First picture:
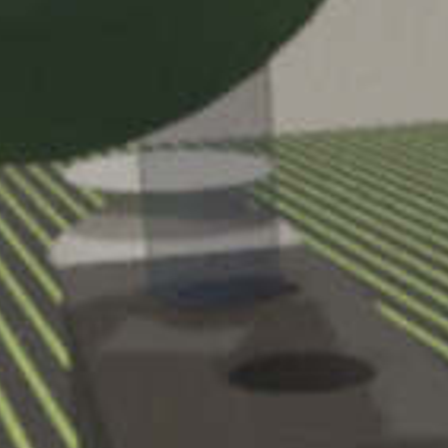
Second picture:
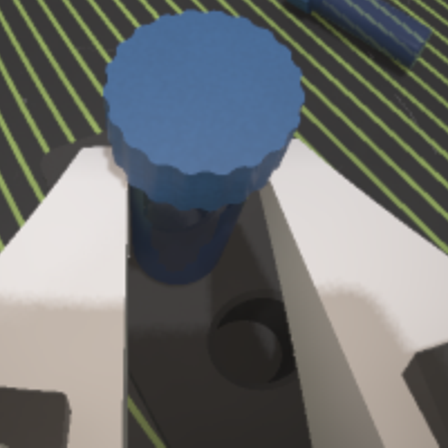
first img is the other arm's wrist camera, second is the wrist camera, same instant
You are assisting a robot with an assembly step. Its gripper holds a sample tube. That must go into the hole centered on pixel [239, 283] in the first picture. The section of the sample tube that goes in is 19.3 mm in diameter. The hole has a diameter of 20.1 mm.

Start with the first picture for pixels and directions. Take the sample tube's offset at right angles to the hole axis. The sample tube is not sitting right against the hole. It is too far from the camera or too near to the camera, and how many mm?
Too near to the camera, by 15.3 mm.

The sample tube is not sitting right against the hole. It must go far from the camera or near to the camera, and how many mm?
Far from the camera, by 15.3 mm.

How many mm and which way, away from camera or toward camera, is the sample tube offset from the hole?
15.3 mm toward the camera.

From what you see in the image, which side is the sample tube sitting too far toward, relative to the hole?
The left
